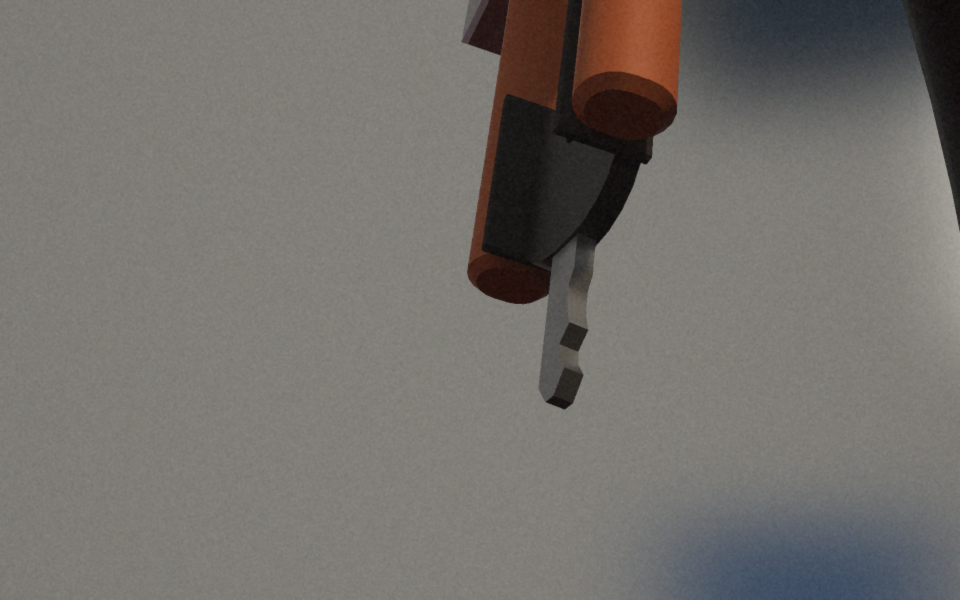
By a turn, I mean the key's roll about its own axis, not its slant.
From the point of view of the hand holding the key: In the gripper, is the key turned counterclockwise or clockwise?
counterclockwise
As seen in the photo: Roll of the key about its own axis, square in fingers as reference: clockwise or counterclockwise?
clockwise
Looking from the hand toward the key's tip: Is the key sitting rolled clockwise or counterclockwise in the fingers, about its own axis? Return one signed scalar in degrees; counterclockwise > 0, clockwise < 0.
9
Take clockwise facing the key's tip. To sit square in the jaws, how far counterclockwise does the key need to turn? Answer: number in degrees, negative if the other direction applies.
9
